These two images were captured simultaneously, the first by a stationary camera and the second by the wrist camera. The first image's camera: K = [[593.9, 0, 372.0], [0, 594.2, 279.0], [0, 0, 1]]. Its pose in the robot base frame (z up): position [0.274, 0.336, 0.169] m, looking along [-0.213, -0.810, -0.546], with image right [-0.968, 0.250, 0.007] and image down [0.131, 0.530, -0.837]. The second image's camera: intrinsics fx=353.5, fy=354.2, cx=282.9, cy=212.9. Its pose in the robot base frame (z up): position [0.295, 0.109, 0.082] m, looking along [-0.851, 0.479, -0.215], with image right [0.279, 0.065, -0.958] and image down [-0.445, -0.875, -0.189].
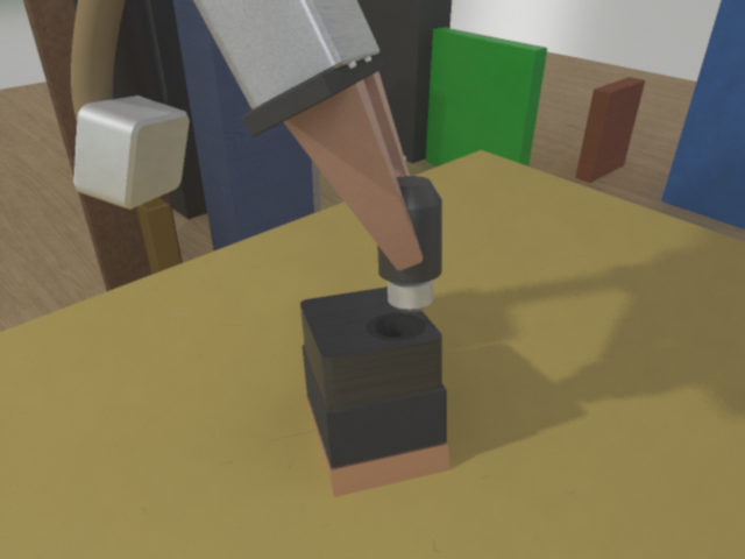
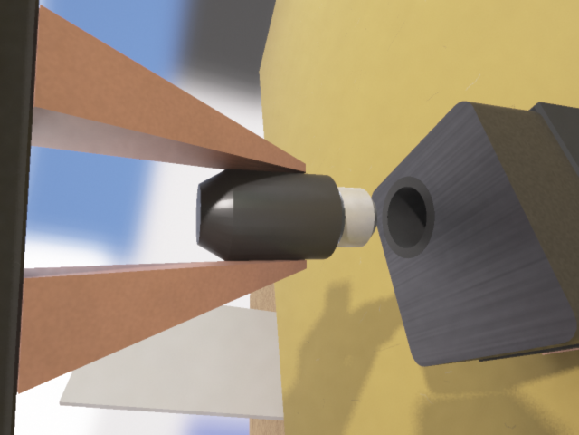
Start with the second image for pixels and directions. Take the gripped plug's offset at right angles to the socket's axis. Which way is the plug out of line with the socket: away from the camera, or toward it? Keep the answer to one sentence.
It is out of line away from the camera.

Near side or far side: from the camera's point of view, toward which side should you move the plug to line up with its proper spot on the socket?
Near side
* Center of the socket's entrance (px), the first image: (395, 326)
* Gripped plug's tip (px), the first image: (410, 305)
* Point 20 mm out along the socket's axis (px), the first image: (394, 279)
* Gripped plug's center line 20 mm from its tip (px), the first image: (409, 256)
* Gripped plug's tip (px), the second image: (366, 217)
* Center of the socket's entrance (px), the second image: (405, 217)
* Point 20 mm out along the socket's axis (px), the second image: (343, 215)
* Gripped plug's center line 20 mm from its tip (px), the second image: (303, 216)
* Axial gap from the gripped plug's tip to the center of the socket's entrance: 9.3 mm
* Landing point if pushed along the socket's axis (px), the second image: (392, 218)
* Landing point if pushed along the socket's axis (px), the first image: (411, 326)
